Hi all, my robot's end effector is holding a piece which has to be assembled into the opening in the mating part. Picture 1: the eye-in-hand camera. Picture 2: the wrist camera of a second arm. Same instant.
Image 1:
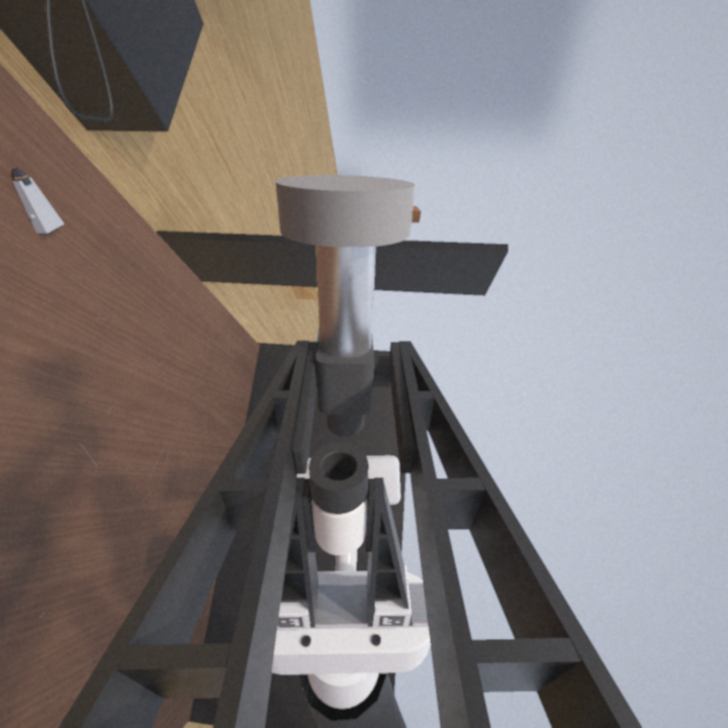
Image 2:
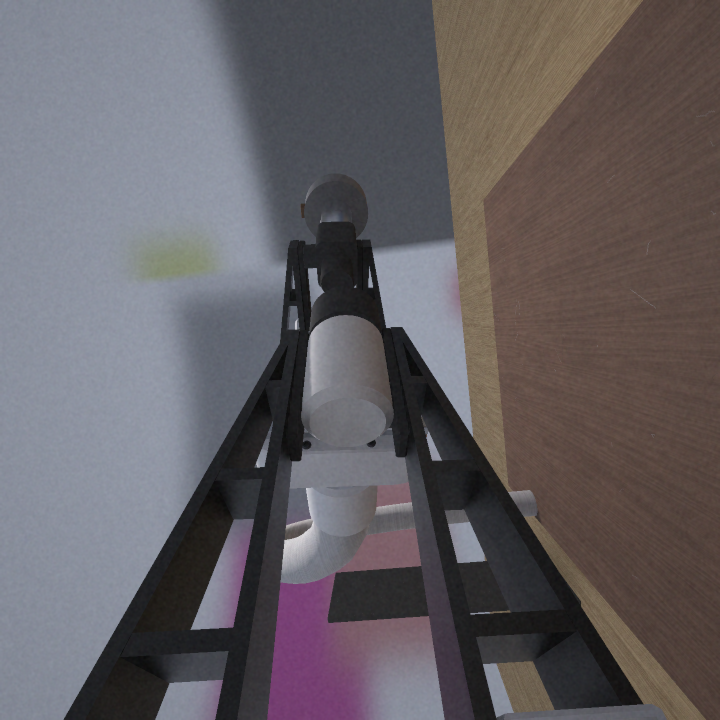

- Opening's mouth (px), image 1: (338, 465)
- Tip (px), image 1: (345, 424)
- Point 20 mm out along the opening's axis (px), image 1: (337, 423)
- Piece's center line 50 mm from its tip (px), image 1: (345, 266)
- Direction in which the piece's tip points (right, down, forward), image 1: [-0.03, 0.85, 0.53]
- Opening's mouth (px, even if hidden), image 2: (344, 316)
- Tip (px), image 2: (337, 284)
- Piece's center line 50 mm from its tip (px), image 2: (336, 222)
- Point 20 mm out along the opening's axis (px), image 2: (344, 284)
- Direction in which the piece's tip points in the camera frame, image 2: [0.05, 0.70, -0.71]
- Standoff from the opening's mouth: 0.019 m
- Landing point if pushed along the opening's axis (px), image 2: (337, 315)
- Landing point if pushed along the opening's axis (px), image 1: (345, 464)
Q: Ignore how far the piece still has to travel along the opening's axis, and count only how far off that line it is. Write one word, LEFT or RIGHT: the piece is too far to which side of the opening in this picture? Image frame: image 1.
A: RIGHT
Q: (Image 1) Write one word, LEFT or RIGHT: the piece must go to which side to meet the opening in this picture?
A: LEFT
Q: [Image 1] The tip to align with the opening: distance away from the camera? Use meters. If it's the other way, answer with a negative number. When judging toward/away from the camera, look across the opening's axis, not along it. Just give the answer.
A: 0.000
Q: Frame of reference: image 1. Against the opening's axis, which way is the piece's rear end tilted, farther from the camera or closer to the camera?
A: Farther
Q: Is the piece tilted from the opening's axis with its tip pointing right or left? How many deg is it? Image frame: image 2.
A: Right, 0.4°
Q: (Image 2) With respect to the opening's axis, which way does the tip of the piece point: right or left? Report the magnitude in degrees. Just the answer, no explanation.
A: Right, 0.4°
